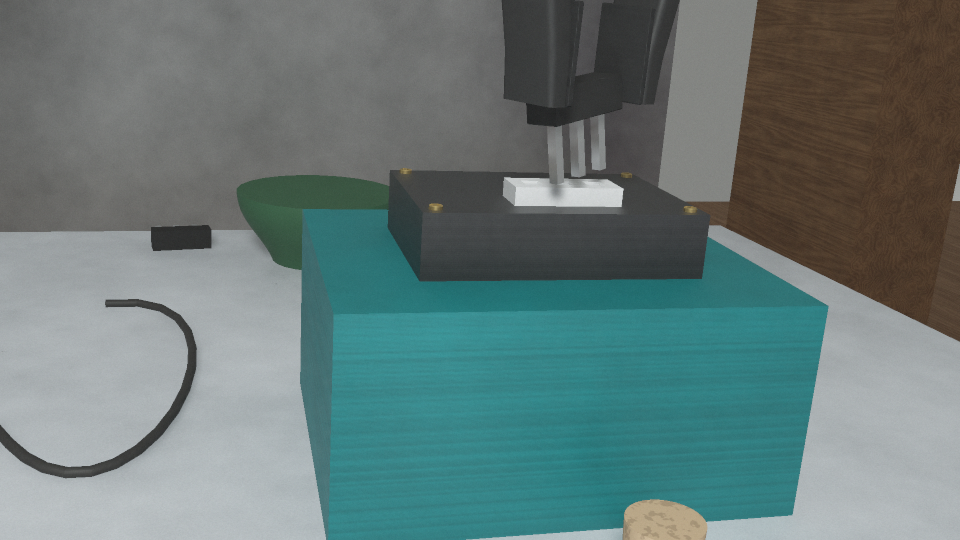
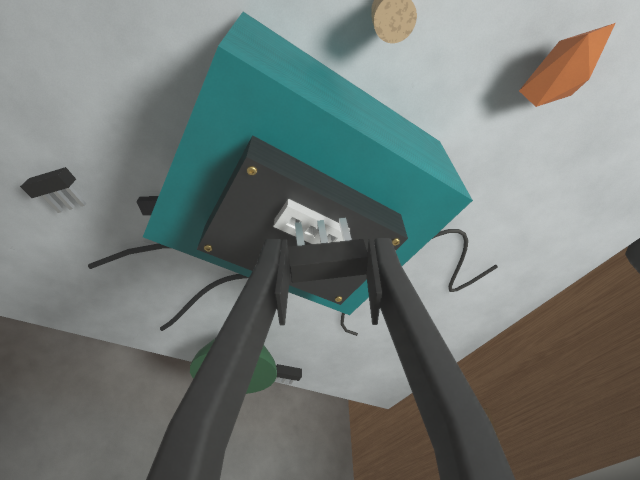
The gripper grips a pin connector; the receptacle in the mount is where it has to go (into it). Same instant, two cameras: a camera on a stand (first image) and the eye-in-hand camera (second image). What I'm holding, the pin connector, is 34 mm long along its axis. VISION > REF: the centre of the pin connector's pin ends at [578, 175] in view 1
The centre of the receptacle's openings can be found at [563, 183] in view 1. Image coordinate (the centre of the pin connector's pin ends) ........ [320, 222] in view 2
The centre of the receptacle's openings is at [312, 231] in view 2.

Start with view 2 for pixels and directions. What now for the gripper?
Swing the pin connector's rear end 7° to the left and 4° nearer to the camera, pivoting on its leading end. Twist it 33° clockwise, as seen from its rear end. Move the pin connector 4.5 mm to the left and 10.3 mm further from the camera. Then guide it straight in.
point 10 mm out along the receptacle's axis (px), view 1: [565, 156]
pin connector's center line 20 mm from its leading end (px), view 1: [576, 119]
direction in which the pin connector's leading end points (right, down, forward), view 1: [0.07, 0.95, 0.31]
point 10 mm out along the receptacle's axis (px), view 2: [312, 243]
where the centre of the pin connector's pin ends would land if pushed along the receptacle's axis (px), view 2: [320, 216]
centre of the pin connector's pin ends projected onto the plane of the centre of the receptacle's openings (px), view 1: [577, 189]

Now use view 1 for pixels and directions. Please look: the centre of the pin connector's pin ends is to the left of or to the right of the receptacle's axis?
right

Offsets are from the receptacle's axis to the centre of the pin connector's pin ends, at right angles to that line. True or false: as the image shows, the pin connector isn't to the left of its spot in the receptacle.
True

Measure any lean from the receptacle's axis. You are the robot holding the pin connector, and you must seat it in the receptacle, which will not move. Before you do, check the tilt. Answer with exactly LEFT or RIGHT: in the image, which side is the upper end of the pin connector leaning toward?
LEFT
